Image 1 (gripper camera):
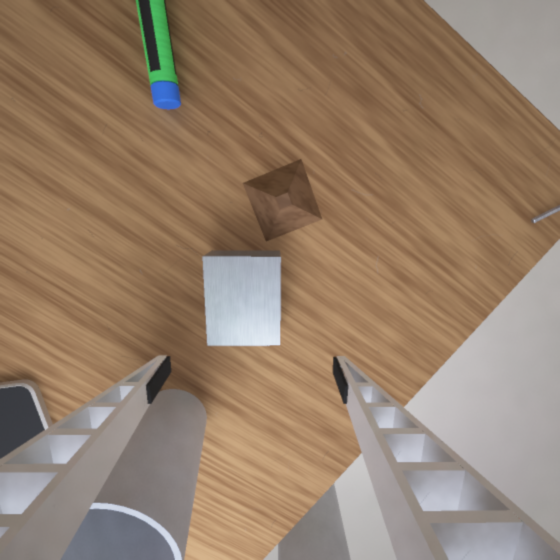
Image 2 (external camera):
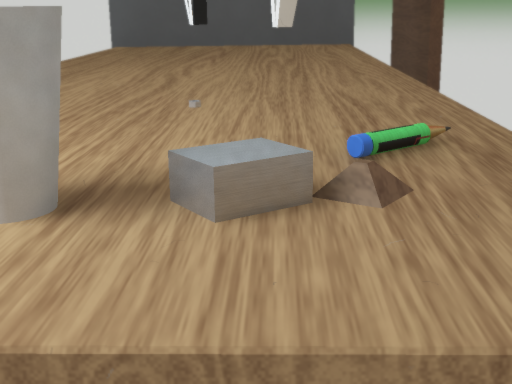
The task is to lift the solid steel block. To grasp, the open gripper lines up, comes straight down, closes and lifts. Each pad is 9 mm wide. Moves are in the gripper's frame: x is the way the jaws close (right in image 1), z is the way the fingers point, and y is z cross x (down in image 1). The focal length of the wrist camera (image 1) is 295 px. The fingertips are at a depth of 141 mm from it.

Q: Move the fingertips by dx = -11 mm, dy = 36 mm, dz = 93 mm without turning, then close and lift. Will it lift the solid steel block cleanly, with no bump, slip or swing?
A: No

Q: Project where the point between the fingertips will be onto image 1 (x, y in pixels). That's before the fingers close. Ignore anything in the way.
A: (247, 344)
